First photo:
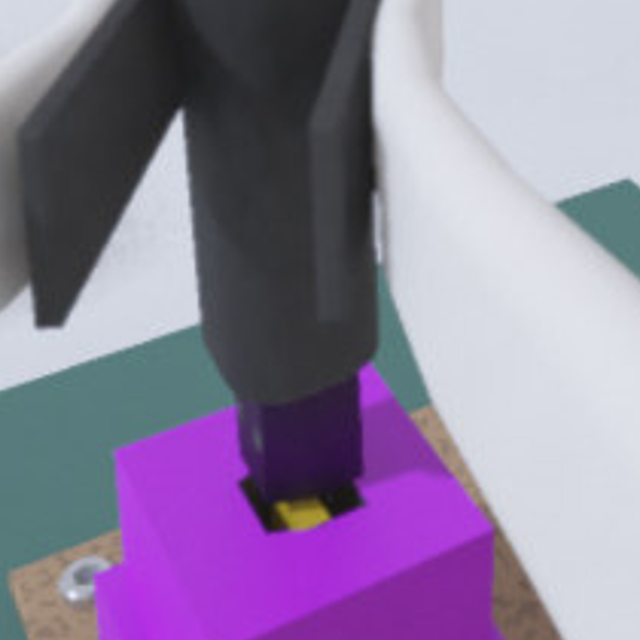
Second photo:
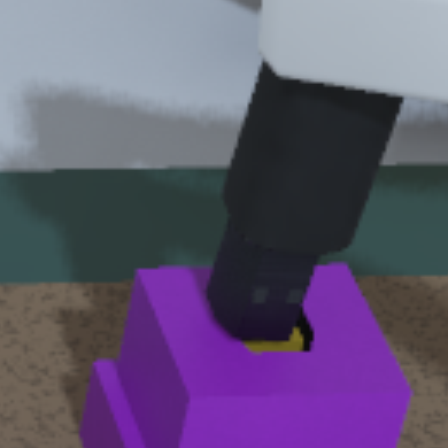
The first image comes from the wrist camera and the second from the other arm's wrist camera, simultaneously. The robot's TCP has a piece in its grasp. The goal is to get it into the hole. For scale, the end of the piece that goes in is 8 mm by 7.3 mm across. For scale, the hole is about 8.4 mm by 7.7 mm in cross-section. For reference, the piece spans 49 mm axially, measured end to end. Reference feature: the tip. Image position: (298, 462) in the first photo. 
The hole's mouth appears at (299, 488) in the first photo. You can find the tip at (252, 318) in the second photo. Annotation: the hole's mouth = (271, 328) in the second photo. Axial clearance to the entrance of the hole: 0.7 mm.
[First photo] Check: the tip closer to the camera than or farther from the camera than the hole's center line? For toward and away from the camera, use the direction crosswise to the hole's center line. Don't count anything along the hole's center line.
farther
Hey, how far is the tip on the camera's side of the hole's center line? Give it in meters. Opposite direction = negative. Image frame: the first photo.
-0.0020
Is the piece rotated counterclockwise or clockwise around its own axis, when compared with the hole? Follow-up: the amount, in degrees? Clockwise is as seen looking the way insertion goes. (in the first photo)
0°
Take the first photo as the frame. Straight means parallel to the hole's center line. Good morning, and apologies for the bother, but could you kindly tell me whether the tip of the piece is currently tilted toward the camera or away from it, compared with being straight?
Away
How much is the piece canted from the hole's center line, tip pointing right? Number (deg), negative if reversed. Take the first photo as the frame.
+1
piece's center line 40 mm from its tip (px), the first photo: (271, 14)
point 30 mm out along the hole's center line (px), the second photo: (335, 60)
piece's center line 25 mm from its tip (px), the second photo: (324, 104)
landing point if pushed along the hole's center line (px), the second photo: (250, 324)
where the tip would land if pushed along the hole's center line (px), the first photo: (298, 469)
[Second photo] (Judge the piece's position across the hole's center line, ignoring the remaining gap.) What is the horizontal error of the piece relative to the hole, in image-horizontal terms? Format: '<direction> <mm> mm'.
left 2.0 mm
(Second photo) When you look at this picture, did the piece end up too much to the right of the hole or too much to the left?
left
